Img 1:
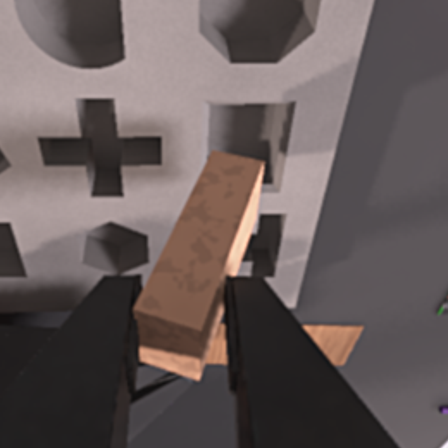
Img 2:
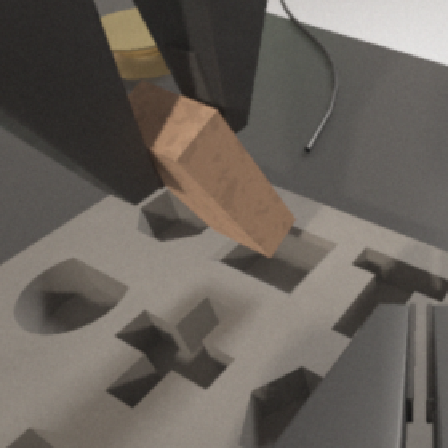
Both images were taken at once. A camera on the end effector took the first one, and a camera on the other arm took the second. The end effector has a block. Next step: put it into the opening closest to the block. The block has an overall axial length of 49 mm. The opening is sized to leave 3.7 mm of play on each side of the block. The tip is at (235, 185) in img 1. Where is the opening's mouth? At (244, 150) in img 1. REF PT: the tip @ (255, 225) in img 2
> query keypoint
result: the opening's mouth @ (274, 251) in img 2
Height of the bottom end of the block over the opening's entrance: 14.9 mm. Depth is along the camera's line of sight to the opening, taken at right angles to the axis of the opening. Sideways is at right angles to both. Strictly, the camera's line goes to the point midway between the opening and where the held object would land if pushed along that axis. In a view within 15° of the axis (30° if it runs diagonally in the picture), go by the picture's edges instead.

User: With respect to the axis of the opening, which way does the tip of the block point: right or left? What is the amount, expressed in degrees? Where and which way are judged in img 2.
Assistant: right, 14 degrees
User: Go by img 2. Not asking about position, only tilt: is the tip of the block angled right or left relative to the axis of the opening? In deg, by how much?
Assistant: right, 14 degrees
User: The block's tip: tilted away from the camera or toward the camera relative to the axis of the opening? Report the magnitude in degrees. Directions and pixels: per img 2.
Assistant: away, 17 degrees
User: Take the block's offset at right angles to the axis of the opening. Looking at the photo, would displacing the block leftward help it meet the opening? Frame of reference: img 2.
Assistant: No
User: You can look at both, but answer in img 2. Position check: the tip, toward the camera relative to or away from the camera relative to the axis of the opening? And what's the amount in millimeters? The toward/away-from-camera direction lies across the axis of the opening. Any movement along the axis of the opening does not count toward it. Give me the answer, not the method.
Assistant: toward, 2.8 mm
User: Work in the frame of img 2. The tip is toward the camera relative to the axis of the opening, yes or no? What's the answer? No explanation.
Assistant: yes
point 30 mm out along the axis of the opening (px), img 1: (258, 225)
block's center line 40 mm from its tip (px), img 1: (182, 311)
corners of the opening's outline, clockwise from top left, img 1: (210, 107), (287, 107), (274, 188), (206, 188)
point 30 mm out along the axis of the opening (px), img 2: (251, 175)
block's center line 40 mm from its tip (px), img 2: (180, 143)
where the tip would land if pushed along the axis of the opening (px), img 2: (266, 260)
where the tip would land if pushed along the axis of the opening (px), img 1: (229, 151)
